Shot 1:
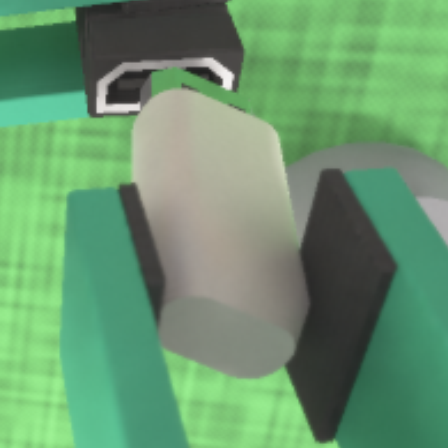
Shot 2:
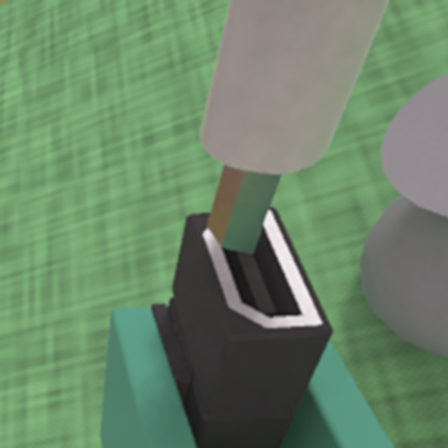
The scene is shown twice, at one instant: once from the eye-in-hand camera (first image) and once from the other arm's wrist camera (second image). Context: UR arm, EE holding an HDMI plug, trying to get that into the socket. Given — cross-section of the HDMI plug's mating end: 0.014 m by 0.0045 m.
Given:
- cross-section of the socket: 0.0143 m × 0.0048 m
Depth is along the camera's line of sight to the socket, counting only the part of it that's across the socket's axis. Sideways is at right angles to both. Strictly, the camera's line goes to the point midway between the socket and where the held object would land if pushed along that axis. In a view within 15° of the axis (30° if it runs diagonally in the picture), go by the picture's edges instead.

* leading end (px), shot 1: [201, 96]
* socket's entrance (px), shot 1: [164, 85]
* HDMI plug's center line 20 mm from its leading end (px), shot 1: [209, 191]
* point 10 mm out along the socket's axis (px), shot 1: [174, 127]
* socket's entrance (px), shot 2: [254, 266]
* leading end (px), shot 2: [244, 198]
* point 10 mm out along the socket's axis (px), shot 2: [283, 172]
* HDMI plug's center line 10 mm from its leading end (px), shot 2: [276, 100]
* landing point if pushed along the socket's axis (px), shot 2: [232, 243]
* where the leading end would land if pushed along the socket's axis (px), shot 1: [195, 75]
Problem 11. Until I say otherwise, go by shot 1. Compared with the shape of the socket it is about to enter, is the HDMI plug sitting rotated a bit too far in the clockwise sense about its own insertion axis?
Yes
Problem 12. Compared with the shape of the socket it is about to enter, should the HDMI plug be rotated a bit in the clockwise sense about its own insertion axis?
No
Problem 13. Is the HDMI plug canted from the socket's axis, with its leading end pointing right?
yes
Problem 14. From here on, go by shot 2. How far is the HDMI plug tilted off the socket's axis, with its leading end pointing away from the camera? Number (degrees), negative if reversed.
6
